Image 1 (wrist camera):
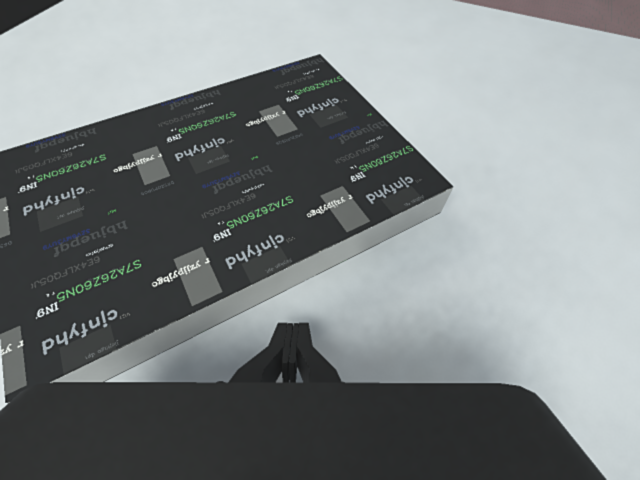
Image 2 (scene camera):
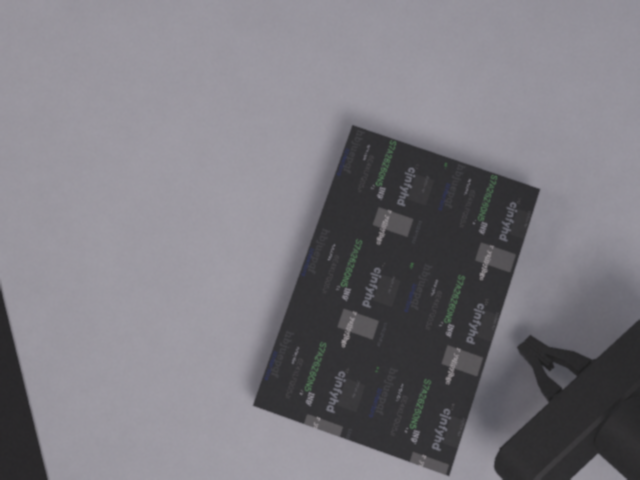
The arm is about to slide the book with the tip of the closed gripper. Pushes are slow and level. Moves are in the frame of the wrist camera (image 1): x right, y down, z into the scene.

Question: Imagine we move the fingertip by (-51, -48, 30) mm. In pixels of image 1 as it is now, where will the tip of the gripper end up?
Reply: (198, 225)

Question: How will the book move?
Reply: It slides, and turns clockwise by about 15° (seen from above).
